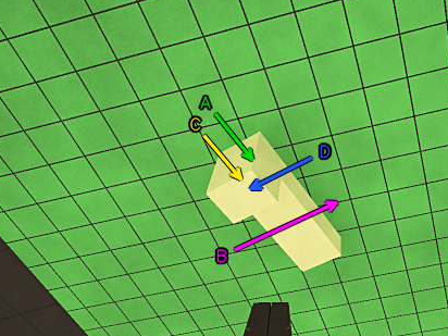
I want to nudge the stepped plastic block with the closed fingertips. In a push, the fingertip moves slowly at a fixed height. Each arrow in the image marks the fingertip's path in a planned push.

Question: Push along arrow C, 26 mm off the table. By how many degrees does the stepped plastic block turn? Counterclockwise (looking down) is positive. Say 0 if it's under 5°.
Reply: 0
